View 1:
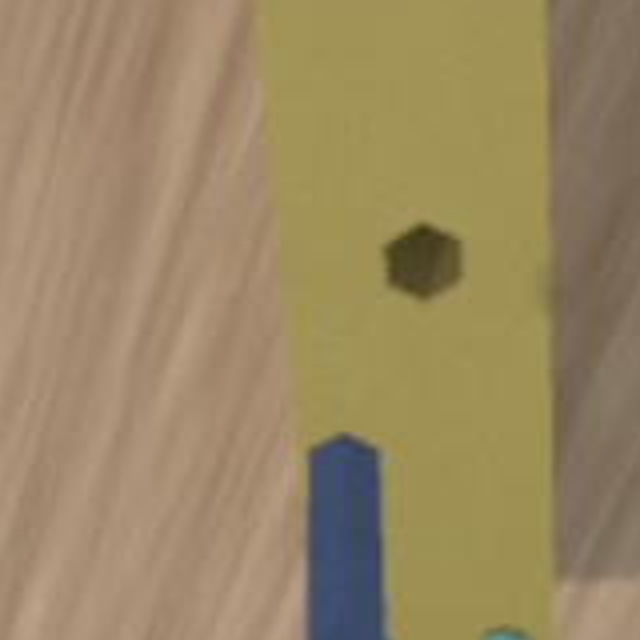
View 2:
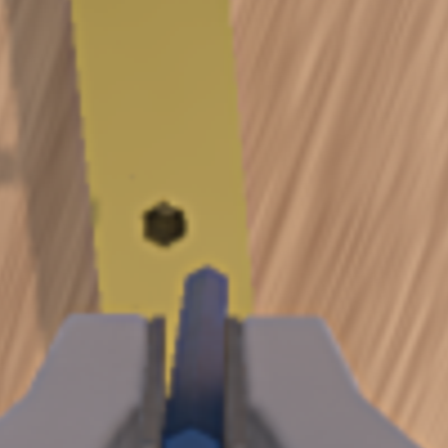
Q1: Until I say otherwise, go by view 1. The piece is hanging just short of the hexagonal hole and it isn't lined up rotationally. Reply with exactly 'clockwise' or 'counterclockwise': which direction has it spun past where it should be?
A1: clockwise
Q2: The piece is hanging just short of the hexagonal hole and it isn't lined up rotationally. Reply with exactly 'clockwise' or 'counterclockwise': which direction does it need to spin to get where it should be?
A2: counterclockwise
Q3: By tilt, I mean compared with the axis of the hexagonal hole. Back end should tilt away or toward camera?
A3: toward
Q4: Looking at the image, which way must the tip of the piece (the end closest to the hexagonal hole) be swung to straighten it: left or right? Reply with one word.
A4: right
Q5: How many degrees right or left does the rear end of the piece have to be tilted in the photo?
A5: 1.6° left.
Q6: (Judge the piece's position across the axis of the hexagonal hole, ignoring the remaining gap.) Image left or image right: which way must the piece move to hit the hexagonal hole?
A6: Image right
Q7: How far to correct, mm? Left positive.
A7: -7.1 mm
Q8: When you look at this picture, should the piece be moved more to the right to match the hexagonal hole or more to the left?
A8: right
